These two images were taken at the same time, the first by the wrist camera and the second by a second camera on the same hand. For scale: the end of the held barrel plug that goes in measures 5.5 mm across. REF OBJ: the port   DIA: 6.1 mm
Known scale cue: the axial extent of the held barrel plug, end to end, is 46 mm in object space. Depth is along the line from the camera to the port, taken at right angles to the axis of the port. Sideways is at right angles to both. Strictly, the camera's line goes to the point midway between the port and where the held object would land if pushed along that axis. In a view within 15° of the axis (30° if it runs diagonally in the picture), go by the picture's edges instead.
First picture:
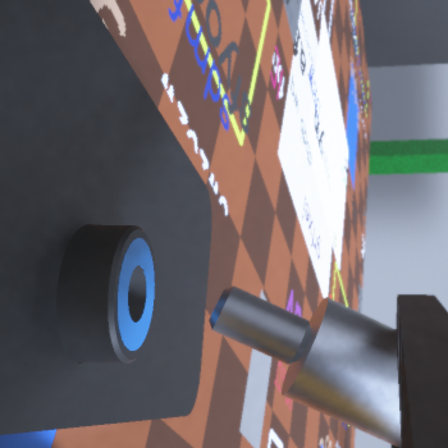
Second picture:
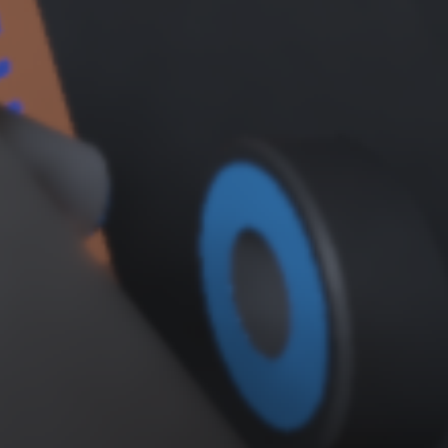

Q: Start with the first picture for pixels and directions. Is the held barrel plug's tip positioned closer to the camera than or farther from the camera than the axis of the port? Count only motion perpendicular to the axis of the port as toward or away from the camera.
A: farther

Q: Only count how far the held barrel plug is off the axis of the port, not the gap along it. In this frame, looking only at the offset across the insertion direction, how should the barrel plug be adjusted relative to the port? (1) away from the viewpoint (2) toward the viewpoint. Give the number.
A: 2

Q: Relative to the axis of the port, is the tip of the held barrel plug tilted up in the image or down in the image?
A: up

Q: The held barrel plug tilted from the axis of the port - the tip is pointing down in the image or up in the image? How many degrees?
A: 24° up

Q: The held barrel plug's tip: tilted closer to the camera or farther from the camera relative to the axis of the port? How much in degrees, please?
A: 10° closer

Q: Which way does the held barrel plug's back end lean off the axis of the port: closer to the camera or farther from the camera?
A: farther

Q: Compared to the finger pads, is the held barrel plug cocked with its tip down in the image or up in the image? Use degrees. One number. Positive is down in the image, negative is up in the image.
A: -26

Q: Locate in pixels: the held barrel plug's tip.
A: [216, 304]

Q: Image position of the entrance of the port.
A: [137, 293]

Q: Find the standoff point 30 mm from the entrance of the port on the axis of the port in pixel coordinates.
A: [418, 298]

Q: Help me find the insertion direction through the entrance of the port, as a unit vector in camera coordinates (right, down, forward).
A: [-1.00, -0.02, -0.01]

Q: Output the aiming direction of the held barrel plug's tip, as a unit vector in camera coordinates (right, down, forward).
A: [-0.89, -0.44, -0.12]

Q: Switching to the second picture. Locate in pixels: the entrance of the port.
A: [259, 292]

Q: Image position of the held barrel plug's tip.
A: [86, 202]

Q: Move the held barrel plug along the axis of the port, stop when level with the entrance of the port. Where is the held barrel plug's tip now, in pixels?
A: [233, 205]

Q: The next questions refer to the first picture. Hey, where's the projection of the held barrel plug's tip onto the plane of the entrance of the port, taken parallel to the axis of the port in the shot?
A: [148, 303]
